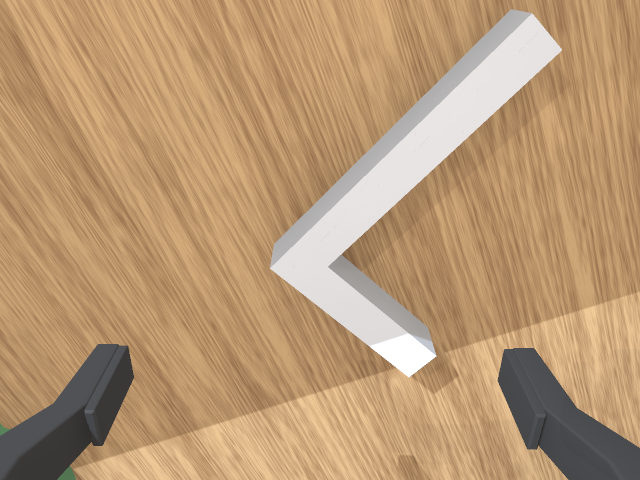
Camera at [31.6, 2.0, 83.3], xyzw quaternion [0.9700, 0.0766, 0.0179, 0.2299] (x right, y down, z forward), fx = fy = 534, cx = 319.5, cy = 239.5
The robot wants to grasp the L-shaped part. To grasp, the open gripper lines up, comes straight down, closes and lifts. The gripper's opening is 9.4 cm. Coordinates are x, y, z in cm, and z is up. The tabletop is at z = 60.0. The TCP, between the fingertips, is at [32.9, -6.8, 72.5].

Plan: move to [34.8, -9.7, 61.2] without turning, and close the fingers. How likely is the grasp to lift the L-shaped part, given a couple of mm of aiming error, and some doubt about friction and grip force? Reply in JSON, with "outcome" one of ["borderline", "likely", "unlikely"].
{"outcome": "likely"}
